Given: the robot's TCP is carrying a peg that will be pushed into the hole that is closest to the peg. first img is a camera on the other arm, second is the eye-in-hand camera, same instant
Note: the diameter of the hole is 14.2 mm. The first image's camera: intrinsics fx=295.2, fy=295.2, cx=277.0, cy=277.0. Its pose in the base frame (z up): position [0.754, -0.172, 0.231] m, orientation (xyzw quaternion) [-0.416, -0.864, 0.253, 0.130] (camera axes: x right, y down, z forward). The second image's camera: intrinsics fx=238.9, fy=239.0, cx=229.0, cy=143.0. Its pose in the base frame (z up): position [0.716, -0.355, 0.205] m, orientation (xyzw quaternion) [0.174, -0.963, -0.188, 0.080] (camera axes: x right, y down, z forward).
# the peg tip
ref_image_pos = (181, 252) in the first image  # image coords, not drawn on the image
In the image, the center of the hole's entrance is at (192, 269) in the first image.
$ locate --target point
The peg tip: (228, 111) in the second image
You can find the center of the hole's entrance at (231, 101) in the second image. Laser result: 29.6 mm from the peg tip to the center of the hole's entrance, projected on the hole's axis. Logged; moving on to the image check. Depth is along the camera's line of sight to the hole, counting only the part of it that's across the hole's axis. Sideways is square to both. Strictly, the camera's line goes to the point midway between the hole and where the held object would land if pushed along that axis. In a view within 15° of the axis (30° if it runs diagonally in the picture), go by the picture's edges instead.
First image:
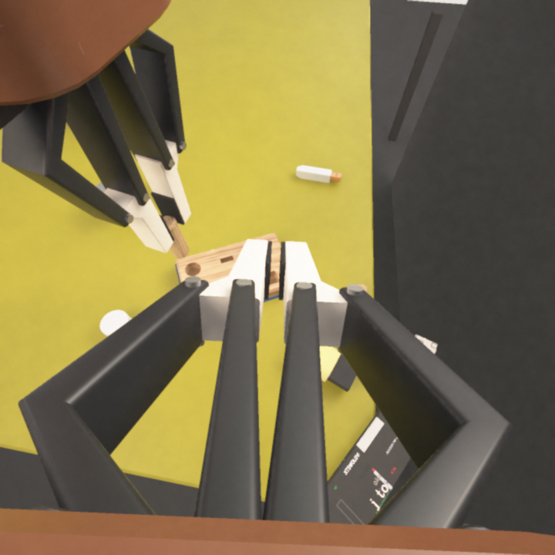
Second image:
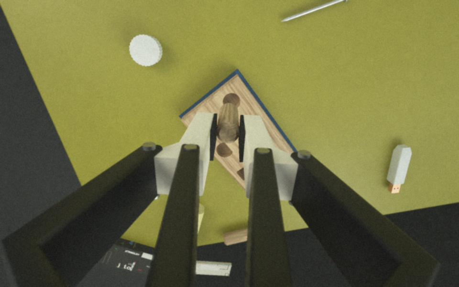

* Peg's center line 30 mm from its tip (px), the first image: (170, 230)
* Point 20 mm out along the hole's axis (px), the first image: (187, 256)
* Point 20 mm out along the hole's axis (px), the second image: (232, 109)
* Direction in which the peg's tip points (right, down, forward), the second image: [0.01, -0.43, 0.90]
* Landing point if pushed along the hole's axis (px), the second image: (227, 100)
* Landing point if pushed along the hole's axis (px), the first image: (189, 271)

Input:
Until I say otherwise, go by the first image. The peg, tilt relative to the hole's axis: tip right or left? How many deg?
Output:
Right, 2°

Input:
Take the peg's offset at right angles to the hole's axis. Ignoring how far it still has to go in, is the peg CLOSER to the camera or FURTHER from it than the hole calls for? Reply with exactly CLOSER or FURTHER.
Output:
CLOSER

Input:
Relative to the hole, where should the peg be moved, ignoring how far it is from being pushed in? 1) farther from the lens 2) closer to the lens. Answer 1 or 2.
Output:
1

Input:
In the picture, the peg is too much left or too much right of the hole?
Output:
Too much left

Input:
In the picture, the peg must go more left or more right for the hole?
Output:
More right

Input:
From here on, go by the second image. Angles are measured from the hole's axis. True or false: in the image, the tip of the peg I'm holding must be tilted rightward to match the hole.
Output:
False

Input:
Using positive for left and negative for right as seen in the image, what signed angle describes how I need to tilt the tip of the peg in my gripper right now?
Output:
3°
